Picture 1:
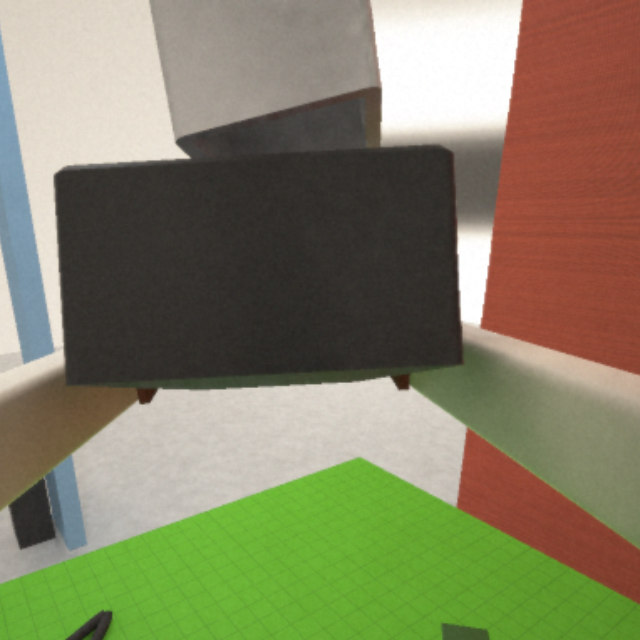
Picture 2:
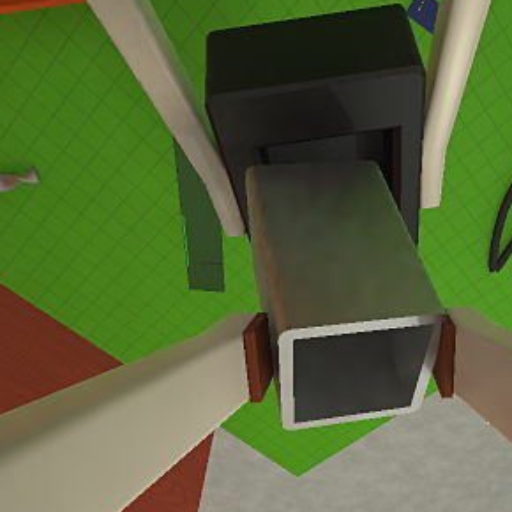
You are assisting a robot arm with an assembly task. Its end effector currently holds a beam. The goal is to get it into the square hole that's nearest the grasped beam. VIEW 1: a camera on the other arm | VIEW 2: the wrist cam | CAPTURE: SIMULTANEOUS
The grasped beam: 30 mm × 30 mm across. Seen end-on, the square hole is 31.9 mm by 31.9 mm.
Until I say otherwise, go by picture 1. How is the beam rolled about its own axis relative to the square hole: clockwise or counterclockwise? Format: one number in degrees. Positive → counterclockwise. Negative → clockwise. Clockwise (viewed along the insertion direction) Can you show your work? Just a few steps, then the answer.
Across its tip, its midline runs from (204, 171) to (381, 127)
Matched to the square hole, that would run from (200, 166) to (379, 134)
So it's rolled about 10° clockwise
Final answer: -10
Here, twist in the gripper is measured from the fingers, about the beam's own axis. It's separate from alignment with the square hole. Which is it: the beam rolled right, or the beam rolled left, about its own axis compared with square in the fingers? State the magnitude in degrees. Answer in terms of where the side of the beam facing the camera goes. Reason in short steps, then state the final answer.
Across its tip, its midline runs from (204, 171) to (381, 127)
Square in the fingers, that would run from (201, 167) to (380, 132)
So it's rolled about 7° left
Final answer: left, 7 deg
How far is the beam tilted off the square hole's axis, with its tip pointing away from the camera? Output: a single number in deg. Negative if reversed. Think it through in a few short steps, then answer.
Tip at (289, 150)
20 mm back along its center line: (269, 21)
If it were straight, that would be at (283, 28)
The difference has a component of 9.2 px towards the camera
At about 4.52 px/mm, that's 9.2 / 4.52 = 2.0 mm
Its tail end leans asin(2.0 / 20) = 6° that way, so its tip points away from the camera
Final answer: 6
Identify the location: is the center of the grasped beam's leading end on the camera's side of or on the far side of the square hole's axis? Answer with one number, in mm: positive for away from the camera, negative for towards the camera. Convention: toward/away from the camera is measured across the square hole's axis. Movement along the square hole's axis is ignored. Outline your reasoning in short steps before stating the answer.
Picture 1: tip at (289, 150), square hole at (259, 234)
Picture 2: tip at (312, 222), square hole at (333, 199)
Let g be the gap along the axis, d the offset away from picture 1's camera, and s the offset to the right in picture 1
s ≈ 5.9 mm
In picture 1 it looks 13.0 mm out along the axis: 0.95 g - 0.3 d + 0.01 s = 13.0
In picture 2 it looks 4.4 mm out along the axis: 0.65 g + 0.76 d - 0.01 s = 4.4
Solving: g = 12.2 mm, d = -4.6 mm
Final answer: -4.6
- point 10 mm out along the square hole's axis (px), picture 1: (256, 177)
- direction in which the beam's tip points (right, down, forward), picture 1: [0.17, 0.98, 0.12]
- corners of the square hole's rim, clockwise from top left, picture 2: (258, 153), (394, 133), (394, 236), (284, 252)
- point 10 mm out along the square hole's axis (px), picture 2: (337, 226)
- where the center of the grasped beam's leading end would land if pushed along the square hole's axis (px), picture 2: (308, 187)
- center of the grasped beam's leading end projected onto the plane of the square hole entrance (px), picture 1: (293, 223)
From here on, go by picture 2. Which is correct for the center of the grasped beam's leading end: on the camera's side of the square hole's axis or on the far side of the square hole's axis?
camera's side
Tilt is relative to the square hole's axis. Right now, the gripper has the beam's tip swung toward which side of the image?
Left
